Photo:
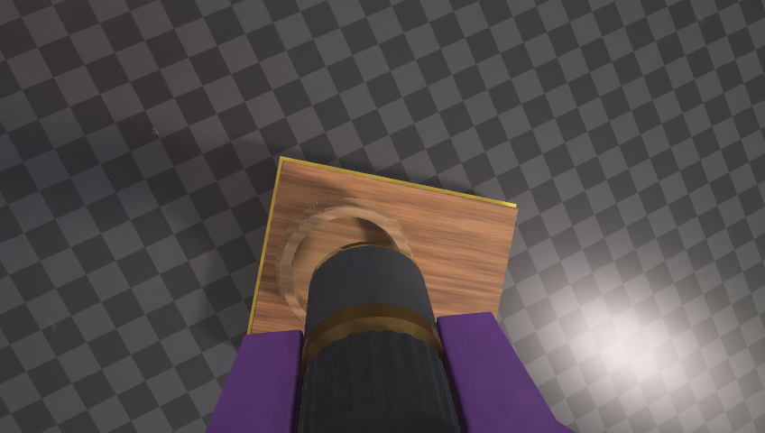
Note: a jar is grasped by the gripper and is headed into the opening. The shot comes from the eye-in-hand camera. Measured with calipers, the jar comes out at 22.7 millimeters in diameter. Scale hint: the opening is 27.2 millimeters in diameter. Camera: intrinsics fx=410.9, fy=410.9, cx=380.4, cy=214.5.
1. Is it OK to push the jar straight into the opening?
Not yet. Swing the jar's back end 2° right and 27° up in the image, pivoting on its leading end. Shift the jar 3 mm left. Then push it straight in.
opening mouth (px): (348, 273)
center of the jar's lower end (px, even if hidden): (366, 282)
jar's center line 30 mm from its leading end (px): (377, 419)
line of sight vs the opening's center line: 11°
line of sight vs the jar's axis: 39°
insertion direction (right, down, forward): [-0.14, -0.04, 0.99]
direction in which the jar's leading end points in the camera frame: [-0.08, -0.49, 0.87]
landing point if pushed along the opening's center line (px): (359, 269)
